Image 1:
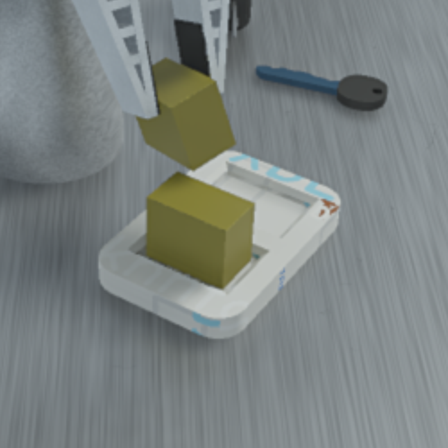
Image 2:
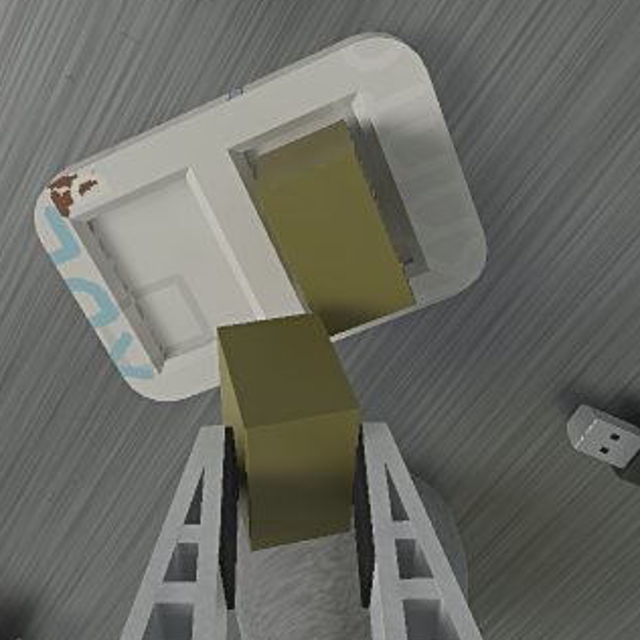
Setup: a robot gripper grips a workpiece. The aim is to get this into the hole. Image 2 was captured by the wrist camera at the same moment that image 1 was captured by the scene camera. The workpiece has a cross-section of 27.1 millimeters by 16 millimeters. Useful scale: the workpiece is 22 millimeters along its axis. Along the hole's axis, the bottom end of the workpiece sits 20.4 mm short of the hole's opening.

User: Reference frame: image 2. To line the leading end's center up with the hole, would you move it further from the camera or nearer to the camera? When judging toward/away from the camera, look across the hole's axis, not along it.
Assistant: nearer
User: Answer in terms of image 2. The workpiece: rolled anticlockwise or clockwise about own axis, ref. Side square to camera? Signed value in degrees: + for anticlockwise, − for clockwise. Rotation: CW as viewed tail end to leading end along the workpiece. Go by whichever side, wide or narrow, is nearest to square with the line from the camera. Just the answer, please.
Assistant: -12.6
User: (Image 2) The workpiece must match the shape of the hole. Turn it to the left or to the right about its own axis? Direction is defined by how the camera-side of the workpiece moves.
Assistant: left
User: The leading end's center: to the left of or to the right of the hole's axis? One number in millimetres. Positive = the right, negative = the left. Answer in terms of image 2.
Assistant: 19
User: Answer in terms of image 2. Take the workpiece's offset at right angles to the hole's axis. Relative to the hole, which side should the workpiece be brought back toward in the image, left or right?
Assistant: Left
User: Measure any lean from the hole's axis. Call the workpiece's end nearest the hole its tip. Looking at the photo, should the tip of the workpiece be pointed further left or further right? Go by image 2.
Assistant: It should be pointed further right.
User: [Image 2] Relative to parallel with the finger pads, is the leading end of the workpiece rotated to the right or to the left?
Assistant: left
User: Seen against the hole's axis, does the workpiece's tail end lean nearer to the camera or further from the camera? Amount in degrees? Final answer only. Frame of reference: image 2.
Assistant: 9.9° further
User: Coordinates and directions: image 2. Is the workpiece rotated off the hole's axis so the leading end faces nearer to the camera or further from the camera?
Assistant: nearer
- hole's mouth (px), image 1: (252, 198)
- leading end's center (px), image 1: (190, 144)
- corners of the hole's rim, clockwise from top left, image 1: (193, 196), (227, 166), (311, 199), (279, 232)
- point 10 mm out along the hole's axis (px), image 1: (254, 172)
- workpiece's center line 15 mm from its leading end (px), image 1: (175, 102)
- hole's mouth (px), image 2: (174, 277)
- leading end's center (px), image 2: (268, 382)
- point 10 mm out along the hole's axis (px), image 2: (166, 300)
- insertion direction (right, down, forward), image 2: [0.02, -0.44, 0.90]
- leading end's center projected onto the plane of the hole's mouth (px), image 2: (269, 326)
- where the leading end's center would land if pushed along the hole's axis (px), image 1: (188, 199)
